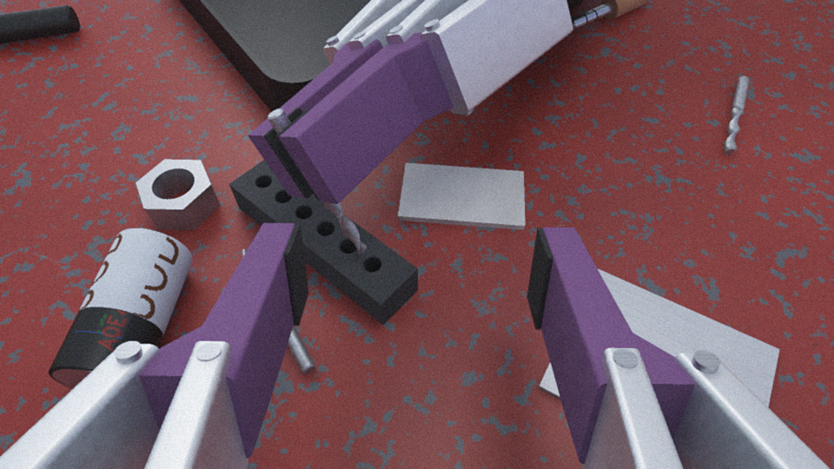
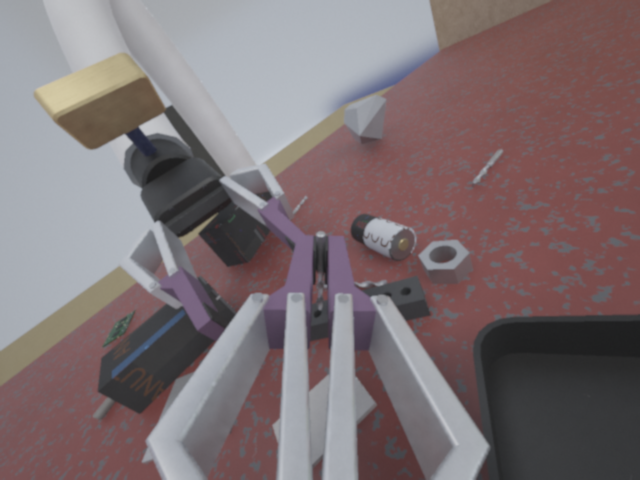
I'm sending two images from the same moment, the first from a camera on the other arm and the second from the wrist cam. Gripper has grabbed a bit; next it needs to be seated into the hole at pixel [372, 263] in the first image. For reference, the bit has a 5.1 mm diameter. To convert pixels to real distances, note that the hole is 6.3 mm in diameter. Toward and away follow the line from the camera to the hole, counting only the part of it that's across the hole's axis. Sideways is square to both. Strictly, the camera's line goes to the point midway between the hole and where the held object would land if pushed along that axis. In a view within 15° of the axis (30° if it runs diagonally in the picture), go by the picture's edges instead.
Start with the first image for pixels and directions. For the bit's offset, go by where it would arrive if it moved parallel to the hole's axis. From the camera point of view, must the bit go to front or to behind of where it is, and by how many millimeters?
To front, 3.0 mm
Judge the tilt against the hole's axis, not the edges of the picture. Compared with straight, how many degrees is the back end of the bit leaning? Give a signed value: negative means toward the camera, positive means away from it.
+19°
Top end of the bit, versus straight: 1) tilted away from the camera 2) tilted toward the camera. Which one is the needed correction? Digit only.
2
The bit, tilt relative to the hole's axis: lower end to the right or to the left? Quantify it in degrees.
Right, 20°
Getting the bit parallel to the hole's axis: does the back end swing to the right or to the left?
Right
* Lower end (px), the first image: [362, 250]
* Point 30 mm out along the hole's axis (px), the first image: [365, 210]
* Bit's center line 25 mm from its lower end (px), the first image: [326, 195]
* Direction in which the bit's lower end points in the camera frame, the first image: [0.39, 0.72, 0.58]
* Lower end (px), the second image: [319, 307]
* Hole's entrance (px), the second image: [317, 313]
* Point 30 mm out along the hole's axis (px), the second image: [294, 283]
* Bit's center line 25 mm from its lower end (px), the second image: [320, 277]
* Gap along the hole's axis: 4.6 mm
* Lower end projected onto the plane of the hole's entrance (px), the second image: [322, 311]
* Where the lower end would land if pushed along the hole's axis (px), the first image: [363, 258]
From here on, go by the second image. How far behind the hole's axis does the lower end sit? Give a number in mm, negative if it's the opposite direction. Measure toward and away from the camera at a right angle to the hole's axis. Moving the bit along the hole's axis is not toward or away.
-2.0
